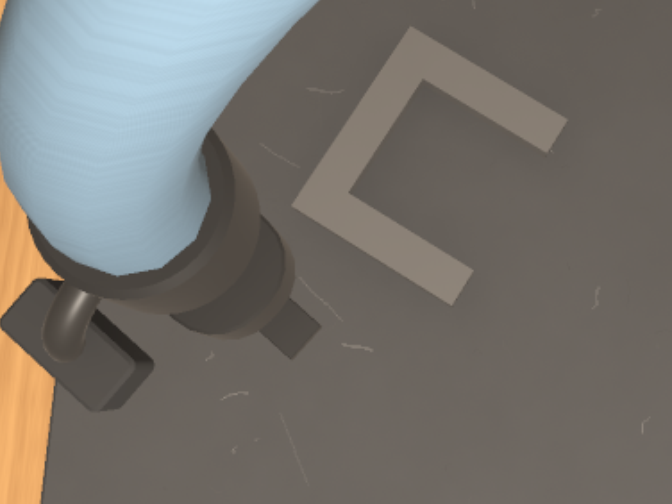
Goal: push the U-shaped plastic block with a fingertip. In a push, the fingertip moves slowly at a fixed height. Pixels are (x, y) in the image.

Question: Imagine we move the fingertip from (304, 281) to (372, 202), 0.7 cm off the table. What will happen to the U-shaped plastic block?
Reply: It slides along with almost no turn.
